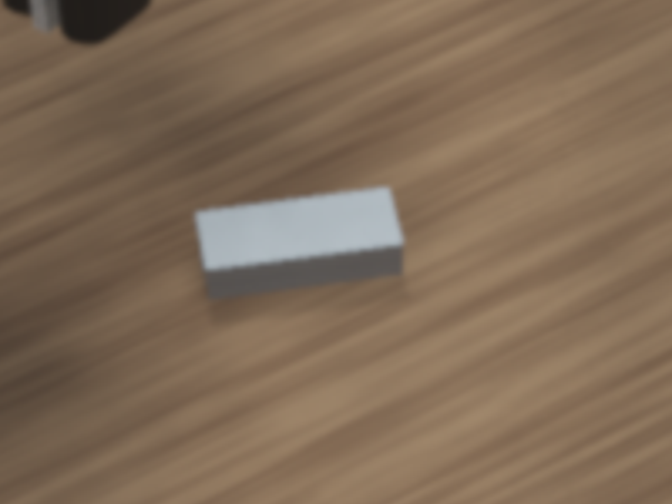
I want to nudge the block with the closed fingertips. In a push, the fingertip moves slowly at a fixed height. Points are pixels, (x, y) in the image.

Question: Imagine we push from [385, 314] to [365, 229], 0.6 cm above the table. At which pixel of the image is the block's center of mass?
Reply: [299, 243]

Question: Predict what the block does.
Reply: It slides, and turns counterclockwise by about 50° (seen from above).
